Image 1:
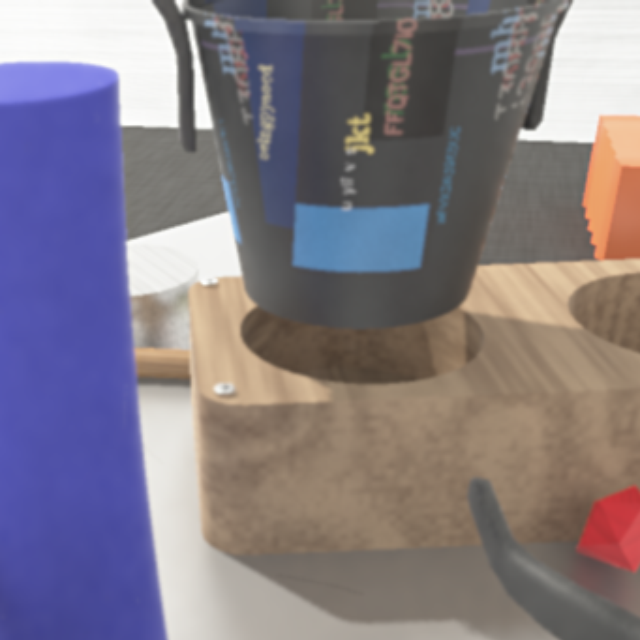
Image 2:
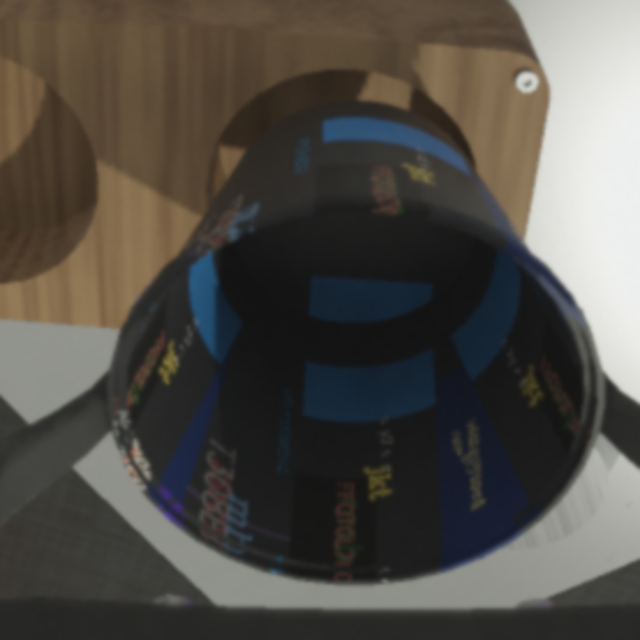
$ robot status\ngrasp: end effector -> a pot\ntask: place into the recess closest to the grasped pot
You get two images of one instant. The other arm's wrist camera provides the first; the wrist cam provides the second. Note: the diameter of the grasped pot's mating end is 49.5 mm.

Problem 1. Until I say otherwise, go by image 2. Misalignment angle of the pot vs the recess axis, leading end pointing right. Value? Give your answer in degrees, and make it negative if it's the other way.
-1
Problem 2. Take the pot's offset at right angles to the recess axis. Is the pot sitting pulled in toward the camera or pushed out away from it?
Pulled in toward the camera, 1.9 mm.
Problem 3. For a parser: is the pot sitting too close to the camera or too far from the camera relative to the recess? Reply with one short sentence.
It is too close to the camera.
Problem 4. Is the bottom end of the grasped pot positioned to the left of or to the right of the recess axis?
right
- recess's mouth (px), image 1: (359, 329)
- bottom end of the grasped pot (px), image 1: (355, 284)
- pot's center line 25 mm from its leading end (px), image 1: (360, 172)
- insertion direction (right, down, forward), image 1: [0.04, 0.86, 0.52]
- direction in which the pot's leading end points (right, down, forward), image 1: [0.05, 0.86, 0.51]
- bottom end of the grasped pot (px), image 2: (354, 218)
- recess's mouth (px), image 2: (342, 197)
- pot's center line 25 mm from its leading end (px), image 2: (354, 291)
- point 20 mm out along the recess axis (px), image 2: (341, 248)
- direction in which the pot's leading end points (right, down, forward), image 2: [0.04, -0.54, 0.84]
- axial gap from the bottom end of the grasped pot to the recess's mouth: 12.1 mm
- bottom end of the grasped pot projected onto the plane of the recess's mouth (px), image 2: (354, 189)
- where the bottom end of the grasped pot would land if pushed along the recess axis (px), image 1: (351, 333)
